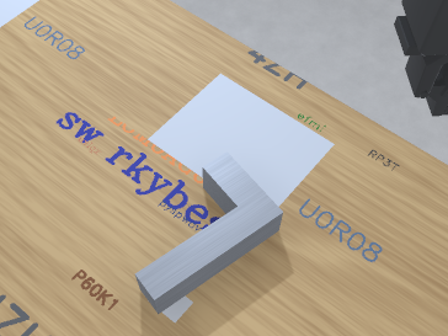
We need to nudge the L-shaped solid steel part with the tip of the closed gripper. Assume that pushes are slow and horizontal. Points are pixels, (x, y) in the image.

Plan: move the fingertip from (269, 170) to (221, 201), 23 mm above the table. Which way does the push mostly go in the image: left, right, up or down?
left

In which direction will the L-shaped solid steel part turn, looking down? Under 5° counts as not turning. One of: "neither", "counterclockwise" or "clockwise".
counterclockwise
